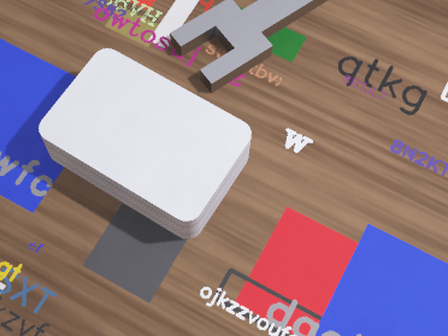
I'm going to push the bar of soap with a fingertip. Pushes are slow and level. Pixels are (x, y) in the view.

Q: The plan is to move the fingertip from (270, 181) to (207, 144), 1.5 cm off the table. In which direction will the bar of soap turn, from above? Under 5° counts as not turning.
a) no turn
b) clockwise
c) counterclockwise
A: c
